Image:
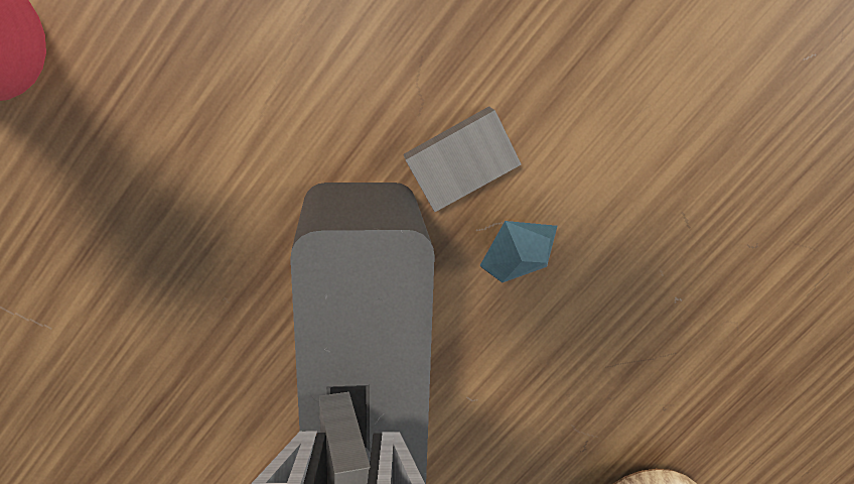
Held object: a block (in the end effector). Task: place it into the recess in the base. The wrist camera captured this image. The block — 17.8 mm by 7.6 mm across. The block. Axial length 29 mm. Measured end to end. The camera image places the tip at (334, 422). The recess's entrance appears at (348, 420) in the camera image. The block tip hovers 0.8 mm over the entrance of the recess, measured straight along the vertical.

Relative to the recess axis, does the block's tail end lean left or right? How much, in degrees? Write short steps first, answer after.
Tip at (334, 422)
20 mm back along its center line: (347, 476)
If it were straight, that would be at (332, 478)
The difference has a component of 14.1 px right
At about 4.44 px/mm, that's 14.1 / 4.44 = 3.2 mm
Its tail end leans asin(3.2 / 20) = 9° that way, so its tip points left
So: Right, 9 degrees
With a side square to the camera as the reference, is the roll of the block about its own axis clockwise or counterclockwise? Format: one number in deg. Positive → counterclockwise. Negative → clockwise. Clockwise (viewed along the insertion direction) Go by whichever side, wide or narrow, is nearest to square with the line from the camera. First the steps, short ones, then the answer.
Across its tip, its midline runs from (320, 425) to (349, 420)
Square to the camera, that would run from (320, 426) to (349, 418)
So it's rolled about 9° clockwise
So: -9
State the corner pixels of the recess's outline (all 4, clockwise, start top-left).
(329, 389), (366, 387), (366, 449), (331, 451)
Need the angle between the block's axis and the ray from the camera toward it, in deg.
37 degrees
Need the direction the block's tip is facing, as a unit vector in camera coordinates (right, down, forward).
[-0.28, -0.34, 0.90]
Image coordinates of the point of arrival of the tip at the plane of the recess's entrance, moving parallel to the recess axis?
(335, 420)
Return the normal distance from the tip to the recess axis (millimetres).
3.5 mm
